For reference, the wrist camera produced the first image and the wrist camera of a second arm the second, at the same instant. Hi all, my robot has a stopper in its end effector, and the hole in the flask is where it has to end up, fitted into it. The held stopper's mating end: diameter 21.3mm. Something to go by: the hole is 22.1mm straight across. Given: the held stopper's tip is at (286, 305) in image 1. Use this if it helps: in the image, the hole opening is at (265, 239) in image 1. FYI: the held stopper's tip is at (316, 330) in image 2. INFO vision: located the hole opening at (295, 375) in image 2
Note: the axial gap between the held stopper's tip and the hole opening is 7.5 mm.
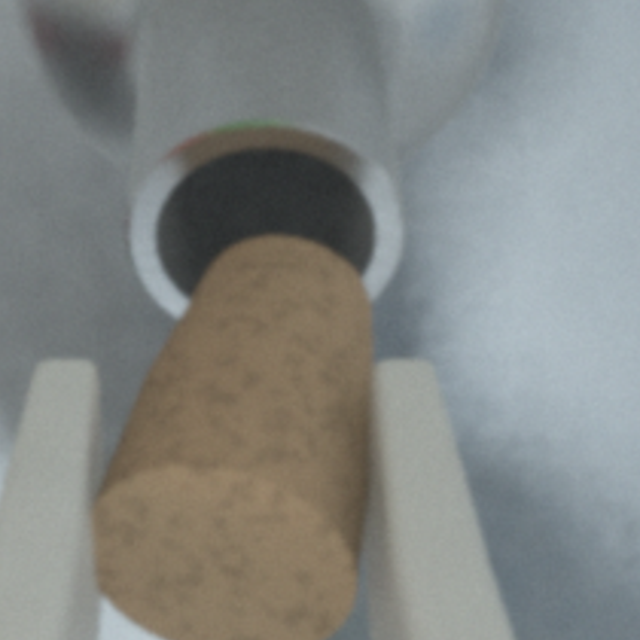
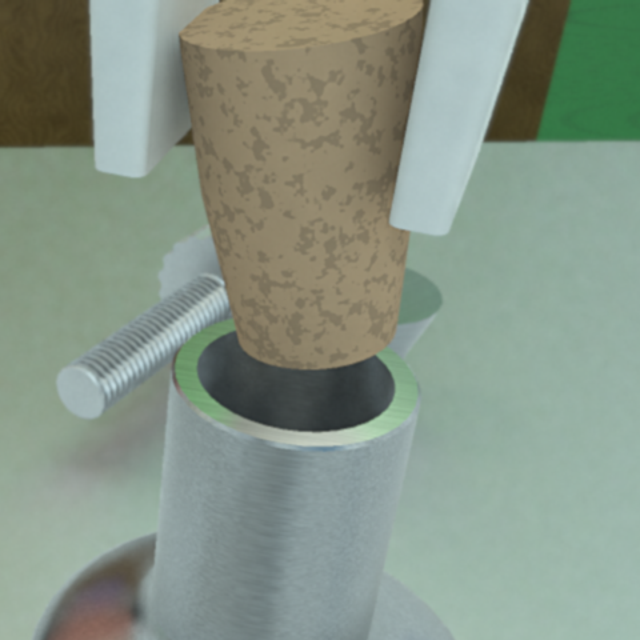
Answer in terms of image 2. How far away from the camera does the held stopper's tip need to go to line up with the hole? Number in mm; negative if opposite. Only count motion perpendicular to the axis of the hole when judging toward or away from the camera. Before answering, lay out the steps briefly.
Image 2: tip at (316, 330), hole at (295, 375)
Image 1: tip at (286, 305), hole at (265, 239)
Let g be the gap along the axis, d the offset away from image 2's camera, and s the offset to the right in image 2
s ≈ 1.5 mm
In image 2 it looks 5.0 mm out along the axis: 0.85 g + 0.53 d = 5.0
In image 1 it looks 6.4 mm out along the axis: 0.6 g - 0.79 d - 0.1 s = 6.4
Solving: g = 7.5 mm, d = -2.6 mm
Answer: 2.6
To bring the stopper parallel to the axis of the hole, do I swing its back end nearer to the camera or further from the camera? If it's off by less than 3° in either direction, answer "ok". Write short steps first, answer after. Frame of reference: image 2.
If it were straight, the stopper would be seen about 60° from end-on
It's seen about 62° from end-on
Its back end leans 62 - 60 = 2° further from the camera, so its tip points nearer to the camera
Answer: ok
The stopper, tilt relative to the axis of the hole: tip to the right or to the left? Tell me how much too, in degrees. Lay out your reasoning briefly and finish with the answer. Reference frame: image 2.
Tip at (316, 330)
30 mm back along its center line: (300, 54)
If it were straight, that would be at (359, 57)
The difference has a component of 59.5 px to the left
At about 10.73 px/mm, that's 59.5 / 10.73 = 5.5 mm
Its back end leans asin(5.5 / 30) = 11° that way, so its tip points to the right
Answer: right, 11°
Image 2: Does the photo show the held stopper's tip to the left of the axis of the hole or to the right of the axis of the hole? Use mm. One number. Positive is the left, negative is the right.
-1.5
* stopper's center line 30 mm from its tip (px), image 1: (226, 533)
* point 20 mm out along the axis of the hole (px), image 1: (269, 374)
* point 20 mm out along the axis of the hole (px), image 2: (319, 213)
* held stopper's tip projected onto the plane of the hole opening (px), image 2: (306, 389)
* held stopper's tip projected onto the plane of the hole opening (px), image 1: (284, 257)
